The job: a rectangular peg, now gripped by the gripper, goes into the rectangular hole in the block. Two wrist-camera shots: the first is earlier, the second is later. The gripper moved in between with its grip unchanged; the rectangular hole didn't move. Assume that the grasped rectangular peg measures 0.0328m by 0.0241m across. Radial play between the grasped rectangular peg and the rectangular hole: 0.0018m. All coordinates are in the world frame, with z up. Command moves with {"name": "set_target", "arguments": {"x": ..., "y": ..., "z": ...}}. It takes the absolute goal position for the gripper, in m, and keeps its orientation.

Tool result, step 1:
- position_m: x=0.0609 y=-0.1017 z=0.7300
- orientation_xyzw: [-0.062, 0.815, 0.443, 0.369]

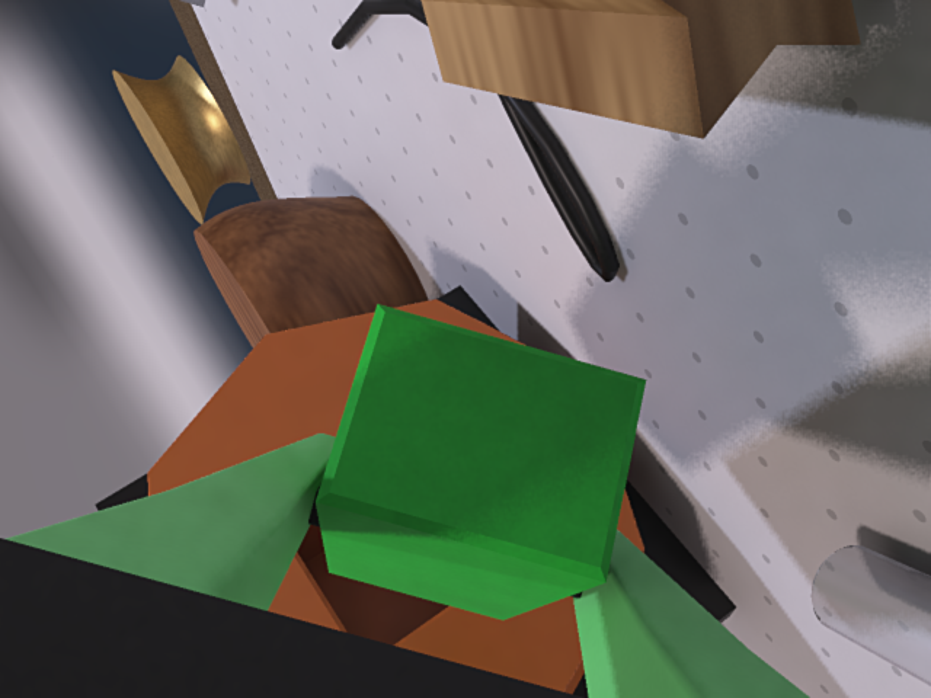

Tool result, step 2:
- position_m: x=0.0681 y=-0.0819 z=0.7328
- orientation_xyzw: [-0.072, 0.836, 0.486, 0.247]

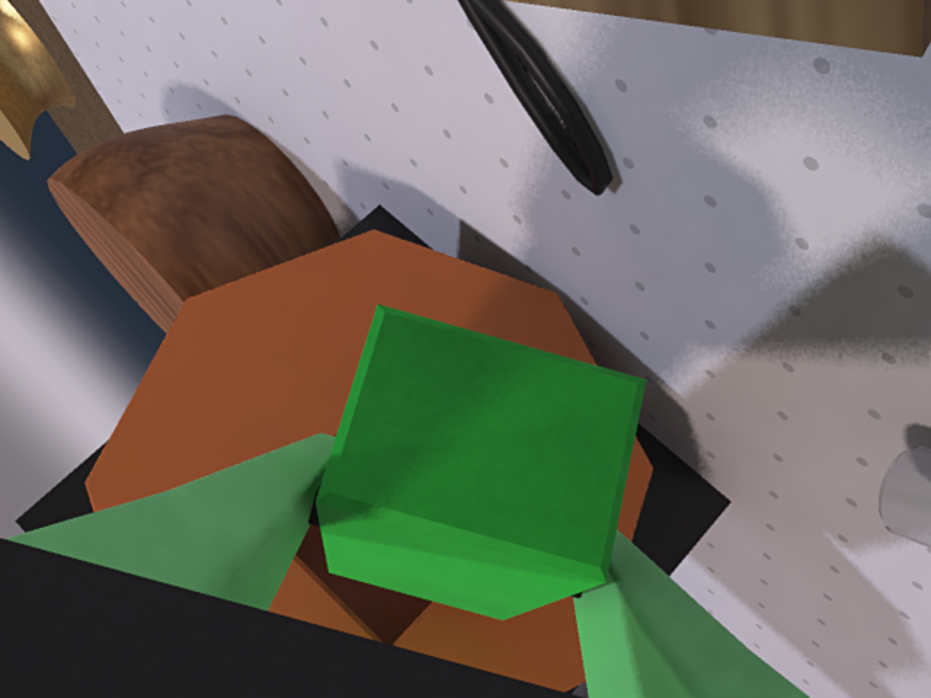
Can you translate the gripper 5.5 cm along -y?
{"name": "set_target", "arguments": {"x": 0.0681, "y": -0.1369, "z": 0.7328}}
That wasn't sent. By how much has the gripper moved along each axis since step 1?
x=0.0072 y=0.0198 z=0.0028
